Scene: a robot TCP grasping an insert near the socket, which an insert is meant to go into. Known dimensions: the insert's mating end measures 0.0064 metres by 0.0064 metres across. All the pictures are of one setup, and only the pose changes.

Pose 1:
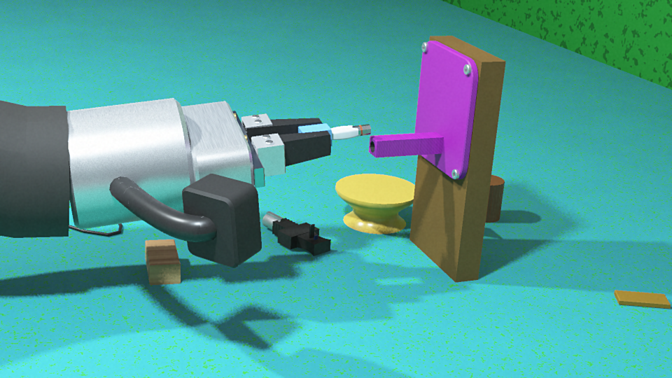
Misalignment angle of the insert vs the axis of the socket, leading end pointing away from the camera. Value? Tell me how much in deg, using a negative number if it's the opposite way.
-7
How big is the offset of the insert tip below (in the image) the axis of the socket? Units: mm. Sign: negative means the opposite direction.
-11.4
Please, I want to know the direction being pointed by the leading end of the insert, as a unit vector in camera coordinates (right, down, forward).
[0.96, -0.14, 0.24]

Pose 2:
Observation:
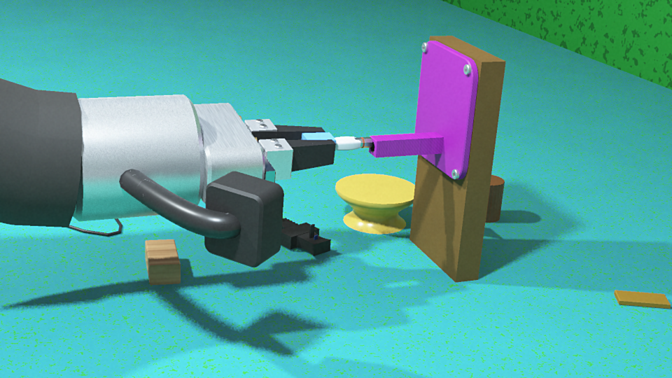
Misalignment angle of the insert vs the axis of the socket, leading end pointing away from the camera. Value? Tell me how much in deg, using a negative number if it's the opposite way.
0
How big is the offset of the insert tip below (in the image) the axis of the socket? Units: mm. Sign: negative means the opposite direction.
-3.1
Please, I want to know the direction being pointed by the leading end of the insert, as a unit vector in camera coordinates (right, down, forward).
[0.93, -0.07, 0.36]

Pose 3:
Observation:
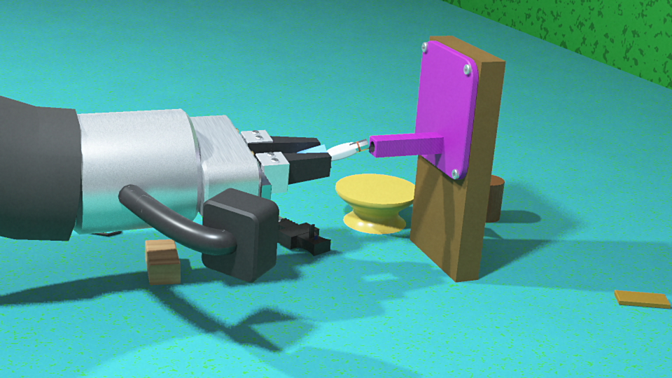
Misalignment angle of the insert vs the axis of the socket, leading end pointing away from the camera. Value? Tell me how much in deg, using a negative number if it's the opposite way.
-20
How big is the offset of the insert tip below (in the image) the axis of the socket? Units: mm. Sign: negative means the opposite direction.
-2.2
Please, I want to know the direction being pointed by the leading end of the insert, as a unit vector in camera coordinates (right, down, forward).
[0.95, -0.30, 0.00]

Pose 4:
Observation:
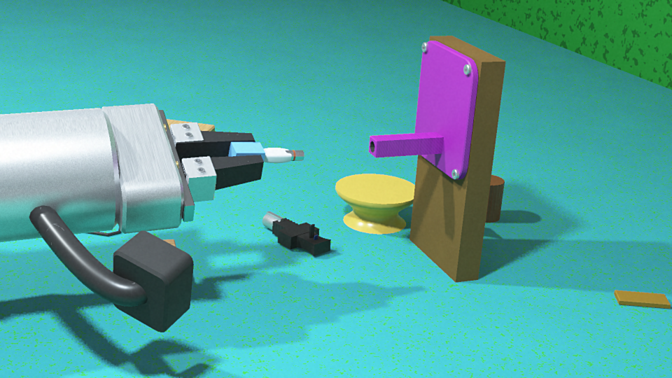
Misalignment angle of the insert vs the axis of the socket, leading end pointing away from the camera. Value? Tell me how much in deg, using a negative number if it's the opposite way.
+2
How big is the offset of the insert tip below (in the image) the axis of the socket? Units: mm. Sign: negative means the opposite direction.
+2.8
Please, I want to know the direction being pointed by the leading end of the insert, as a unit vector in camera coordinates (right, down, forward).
[0.92, -0.01, 0.38]

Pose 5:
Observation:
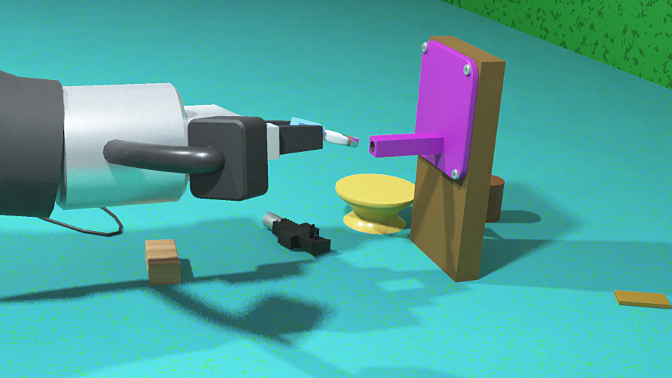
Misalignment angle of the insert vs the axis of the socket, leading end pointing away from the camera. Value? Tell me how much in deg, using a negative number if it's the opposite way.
+4
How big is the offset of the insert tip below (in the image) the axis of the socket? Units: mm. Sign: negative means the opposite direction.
-3.0
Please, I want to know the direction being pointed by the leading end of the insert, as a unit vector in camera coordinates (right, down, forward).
[0.89, 0.18, 0.42]

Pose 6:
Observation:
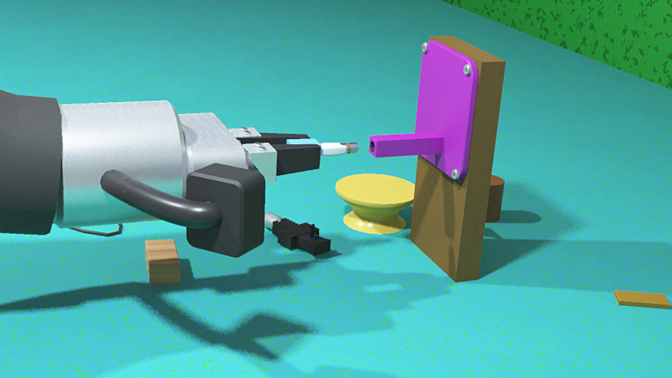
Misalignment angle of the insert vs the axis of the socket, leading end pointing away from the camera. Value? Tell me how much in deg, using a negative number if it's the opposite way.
0
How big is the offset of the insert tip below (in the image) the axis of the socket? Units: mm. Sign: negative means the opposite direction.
0.0
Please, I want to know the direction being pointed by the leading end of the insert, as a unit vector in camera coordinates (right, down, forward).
[0.93, -0.07, 0.36]

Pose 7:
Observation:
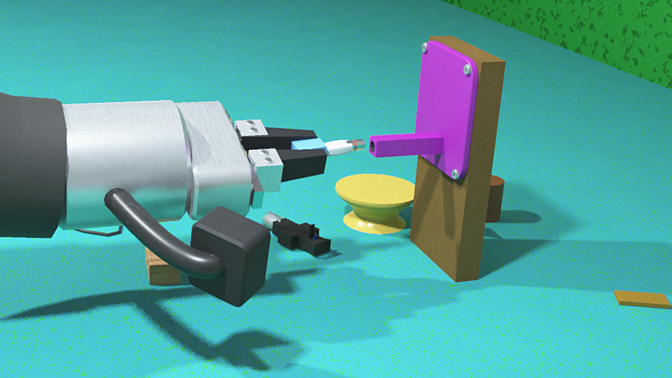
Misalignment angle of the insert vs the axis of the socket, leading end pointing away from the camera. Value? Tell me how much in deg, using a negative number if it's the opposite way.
-2
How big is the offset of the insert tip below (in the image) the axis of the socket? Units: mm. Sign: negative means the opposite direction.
-2.2
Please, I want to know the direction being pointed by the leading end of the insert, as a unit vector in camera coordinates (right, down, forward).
[0.93, -0.16, 0.33]

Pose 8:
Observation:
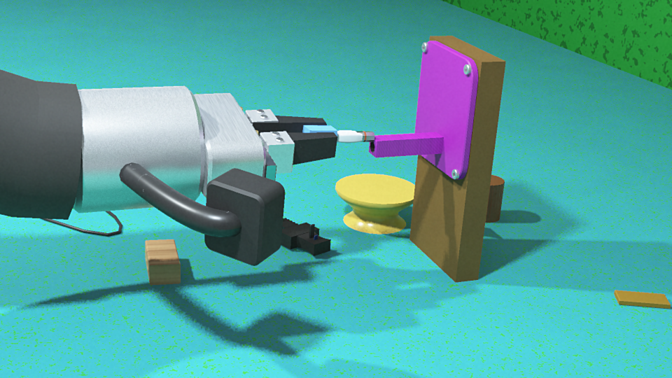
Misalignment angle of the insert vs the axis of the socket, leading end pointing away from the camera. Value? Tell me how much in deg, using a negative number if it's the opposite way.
-1
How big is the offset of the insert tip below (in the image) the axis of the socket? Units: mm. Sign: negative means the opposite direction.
-6.5
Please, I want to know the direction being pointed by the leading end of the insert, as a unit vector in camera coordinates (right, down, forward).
[0.94, -0.02, 0.35]
